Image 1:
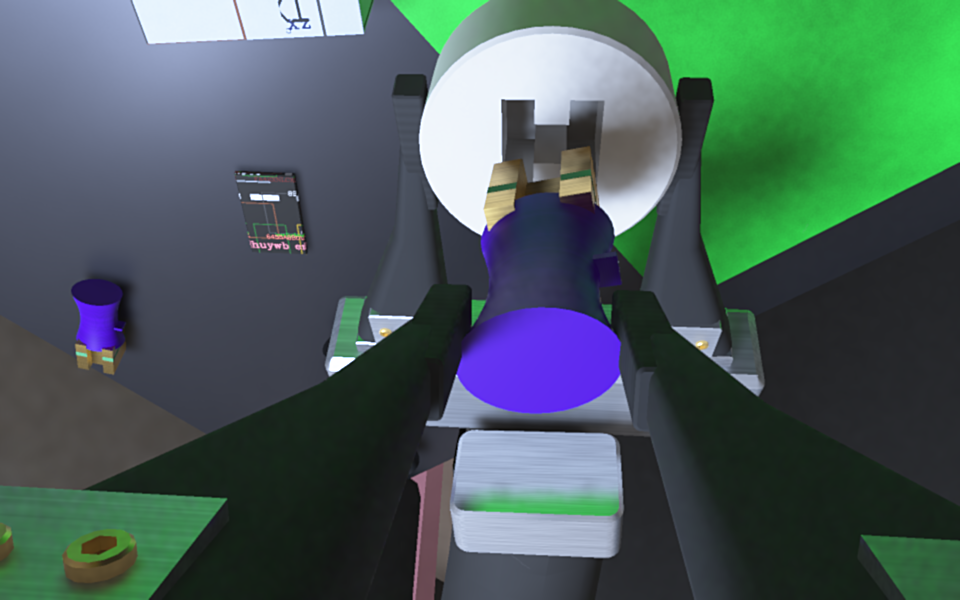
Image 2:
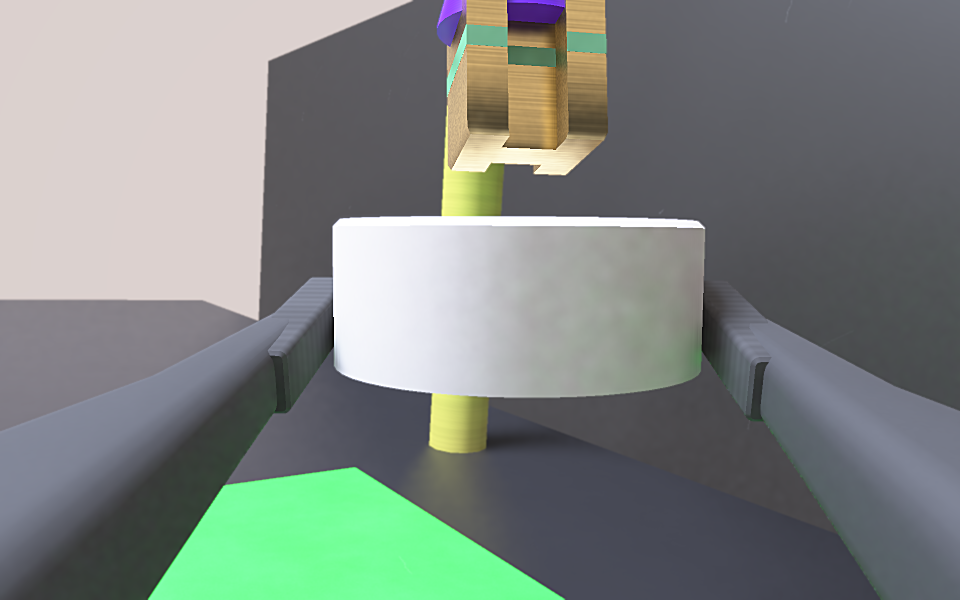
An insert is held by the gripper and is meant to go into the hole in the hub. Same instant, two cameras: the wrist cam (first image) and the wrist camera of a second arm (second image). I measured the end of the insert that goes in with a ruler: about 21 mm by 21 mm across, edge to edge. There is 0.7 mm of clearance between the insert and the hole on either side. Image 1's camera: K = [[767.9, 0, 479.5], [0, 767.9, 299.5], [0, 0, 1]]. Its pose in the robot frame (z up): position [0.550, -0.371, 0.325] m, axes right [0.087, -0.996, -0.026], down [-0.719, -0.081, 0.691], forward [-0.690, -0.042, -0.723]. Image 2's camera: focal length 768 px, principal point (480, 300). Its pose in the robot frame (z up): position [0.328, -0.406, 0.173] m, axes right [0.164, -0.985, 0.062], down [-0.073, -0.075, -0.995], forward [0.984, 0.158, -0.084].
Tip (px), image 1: (550, 196)
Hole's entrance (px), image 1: (550, 144)
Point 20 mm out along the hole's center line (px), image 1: (549, 196)
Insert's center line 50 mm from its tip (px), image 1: (540, 326)
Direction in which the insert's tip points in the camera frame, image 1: [0.11, -0.55, 0.83]
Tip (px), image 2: (522, 156)
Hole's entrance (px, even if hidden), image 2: (519, 221)
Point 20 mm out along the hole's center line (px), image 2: (521, 100)
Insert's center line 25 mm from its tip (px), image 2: (520, 4)
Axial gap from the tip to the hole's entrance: 10.2 mm
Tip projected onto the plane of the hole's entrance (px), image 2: (521, 221)
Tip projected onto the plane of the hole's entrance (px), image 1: (551, 170)
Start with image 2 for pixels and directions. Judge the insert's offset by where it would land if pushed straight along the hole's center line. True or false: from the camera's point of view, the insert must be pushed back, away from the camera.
True
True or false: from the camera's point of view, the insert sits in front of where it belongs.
True
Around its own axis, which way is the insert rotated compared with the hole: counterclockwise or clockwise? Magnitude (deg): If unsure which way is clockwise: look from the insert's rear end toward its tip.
Counterclockwise, 12.8°
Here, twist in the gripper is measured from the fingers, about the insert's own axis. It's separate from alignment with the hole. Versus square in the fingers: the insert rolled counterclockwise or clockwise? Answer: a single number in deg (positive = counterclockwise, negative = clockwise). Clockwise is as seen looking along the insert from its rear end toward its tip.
12.7
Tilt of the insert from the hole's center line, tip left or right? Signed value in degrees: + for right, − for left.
1.3
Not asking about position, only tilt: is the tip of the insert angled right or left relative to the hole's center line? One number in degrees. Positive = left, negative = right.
-1.3
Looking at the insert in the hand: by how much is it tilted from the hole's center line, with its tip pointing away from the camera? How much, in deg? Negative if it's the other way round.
-10.1
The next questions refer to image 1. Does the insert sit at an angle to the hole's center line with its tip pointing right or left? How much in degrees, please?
Right, 1.2°
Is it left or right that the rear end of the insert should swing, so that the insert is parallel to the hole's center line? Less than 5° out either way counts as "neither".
neither
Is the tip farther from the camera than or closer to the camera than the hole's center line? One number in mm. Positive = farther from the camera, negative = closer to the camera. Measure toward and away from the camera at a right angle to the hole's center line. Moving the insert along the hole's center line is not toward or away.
7.0
